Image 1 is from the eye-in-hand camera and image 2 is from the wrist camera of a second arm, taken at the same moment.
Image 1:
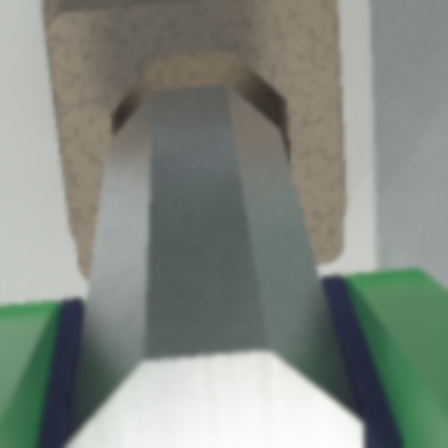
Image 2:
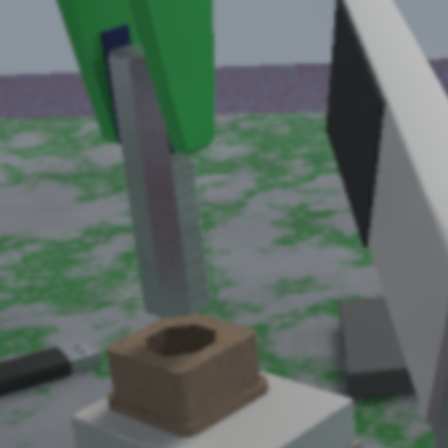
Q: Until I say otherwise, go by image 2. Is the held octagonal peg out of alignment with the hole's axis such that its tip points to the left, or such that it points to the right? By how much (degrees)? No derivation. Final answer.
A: 0°

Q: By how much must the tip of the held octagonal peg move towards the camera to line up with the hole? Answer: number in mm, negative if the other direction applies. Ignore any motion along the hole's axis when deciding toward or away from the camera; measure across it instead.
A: -0.6
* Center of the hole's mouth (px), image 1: (201,143)
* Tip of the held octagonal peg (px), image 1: (196,172)
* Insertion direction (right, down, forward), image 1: [-0.03, -0.43, 0.90]
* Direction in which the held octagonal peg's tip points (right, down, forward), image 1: [-0.03, -0.43, 0.90]
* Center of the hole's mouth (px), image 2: (180,339)
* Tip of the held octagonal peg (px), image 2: (177,303)
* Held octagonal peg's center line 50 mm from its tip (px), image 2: (154,132)
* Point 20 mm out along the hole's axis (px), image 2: (172,275)
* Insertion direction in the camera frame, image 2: [0.13, 0.97, 0.22]
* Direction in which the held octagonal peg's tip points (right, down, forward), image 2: [0.13, 0.97, 0.22]
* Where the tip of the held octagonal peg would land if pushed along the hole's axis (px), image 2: (182,340)
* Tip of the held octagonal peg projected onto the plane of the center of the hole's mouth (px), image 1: (194,144)
